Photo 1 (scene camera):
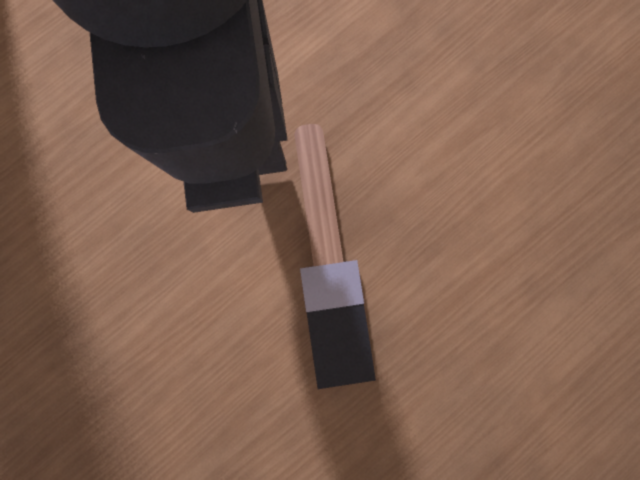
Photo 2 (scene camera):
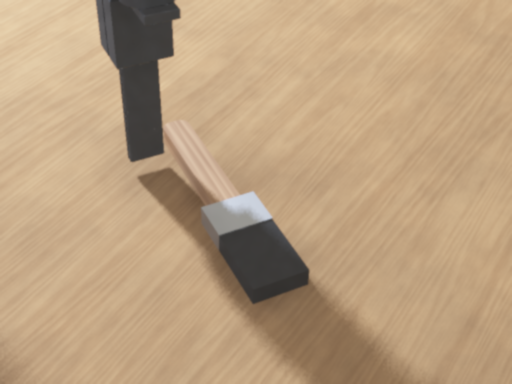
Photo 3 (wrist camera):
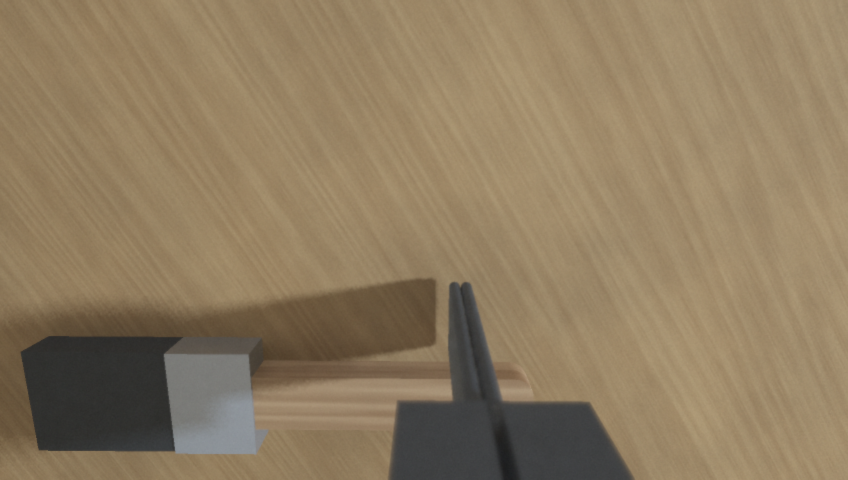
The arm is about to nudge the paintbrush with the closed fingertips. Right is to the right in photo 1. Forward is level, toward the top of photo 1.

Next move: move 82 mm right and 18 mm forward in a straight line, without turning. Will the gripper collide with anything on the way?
Yes
